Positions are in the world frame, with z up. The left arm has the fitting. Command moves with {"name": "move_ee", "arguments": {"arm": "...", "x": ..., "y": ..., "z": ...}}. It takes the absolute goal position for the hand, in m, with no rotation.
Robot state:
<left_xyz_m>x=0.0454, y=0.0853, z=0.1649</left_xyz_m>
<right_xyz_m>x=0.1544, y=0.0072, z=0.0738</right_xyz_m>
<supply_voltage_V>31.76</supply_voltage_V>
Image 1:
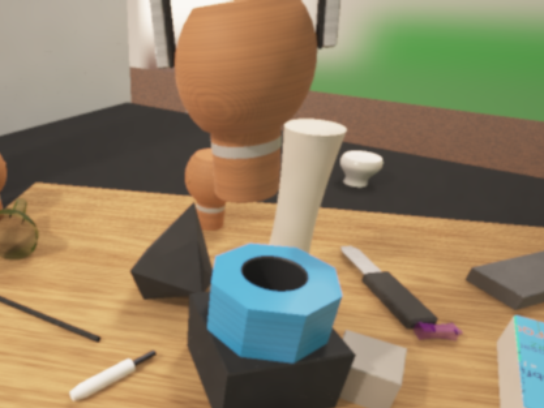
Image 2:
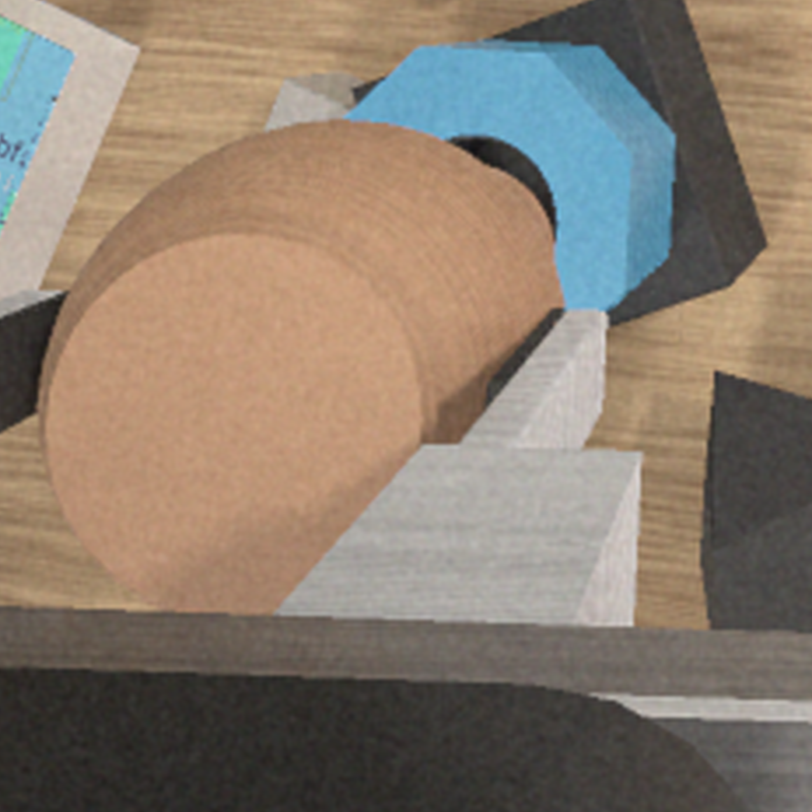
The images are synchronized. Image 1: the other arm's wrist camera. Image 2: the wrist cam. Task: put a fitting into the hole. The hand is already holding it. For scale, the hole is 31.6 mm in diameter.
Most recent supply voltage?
31.76 V
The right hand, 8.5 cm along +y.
{"name": "move_ee", "arguments": {"arm": "right", "x": 0.1544, "y": 0.0922, "z": 0.0738}}
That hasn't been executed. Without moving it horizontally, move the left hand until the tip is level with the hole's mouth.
{"name": "move_ee", "arguments": {"arm": "left", "x": 0.0454, "y": 0.0853, "z": 0.1219}}
